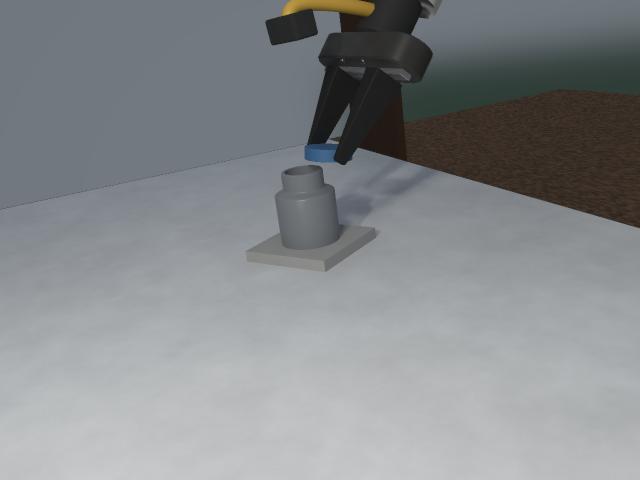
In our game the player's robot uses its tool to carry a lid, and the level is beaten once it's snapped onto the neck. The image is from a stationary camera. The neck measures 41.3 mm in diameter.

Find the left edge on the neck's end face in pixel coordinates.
[281, 173]
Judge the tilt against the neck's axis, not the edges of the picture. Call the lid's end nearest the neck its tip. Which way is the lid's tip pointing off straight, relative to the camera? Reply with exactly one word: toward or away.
toward
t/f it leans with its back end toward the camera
false
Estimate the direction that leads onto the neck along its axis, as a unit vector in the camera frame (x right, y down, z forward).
[0.13, 0.94, 0.33]
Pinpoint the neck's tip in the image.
[301, 170]
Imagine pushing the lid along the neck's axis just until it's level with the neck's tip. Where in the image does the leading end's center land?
[329, 165]
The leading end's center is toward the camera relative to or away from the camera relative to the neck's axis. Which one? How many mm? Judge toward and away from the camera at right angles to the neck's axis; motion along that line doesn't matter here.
Unclear from this view: somewhere between 4 mm away and 22 mm away. I'd look again from closer, or from another side.
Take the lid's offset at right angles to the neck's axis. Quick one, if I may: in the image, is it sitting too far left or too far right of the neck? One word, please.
right
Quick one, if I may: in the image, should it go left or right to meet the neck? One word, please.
left
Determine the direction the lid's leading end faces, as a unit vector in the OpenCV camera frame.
[-0.01, 0.96, 0.26]
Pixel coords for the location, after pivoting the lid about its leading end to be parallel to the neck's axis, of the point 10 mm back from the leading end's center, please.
[327, 148]
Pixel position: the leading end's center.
[328, 158]
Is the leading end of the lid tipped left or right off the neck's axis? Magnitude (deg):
Left, 8°
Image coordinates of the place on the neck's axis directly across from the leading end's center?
[300, 164]
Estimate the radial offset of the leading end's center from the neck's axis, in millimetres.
29 mm
